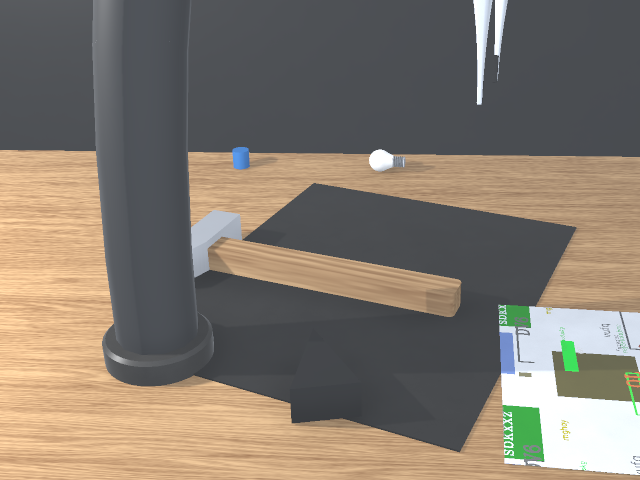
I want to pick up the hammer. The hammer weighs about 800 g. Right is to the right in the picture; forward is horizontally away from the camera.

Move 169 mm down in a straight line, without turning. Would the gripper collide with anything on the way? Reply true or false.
true
